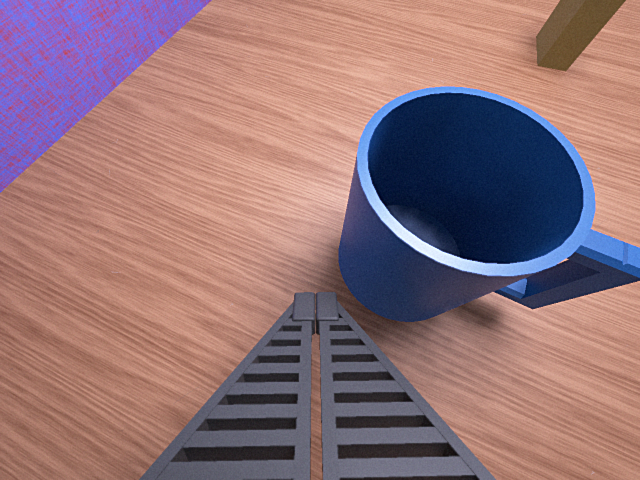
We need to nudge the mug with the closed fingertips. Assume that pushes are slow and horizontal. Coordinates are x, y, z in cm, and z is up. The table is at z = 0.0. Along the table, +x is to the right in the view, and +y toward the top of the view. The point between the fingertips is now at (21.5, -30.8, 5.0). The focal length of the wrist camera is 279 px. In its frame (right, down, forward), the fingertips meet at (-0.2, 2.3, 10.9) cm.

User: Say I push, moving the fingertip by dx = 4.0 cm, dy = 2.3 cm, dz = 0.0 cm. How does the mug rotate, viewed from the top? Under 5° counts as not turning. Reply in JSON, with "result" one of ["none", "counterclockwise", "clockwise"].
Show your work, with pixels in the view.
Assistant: The push goes from (315, 299) to (409, 245).
In the view, it goes mostly right.
The center of mass is at (433, 235). Projected to the push's height, it's at (444, 222).
The push's line passes through the center of mass.
Pushing right, through the center of mass, slides it with almost no turn.
Answer: {"result": "none"}

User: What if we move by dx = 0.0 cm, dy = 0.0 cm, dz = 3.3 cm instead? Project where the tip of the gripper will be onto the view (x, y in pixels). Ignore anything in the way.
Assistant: (315, 273)

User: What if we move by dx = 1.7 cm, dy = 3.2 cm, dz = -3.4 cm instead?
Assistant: (346, 256)

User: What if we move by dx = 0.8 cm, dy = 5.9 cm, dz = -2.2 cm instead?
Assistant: (330, 201)

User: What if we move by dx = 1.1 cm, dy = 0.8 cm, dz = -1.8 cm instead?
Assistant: (339, 291)
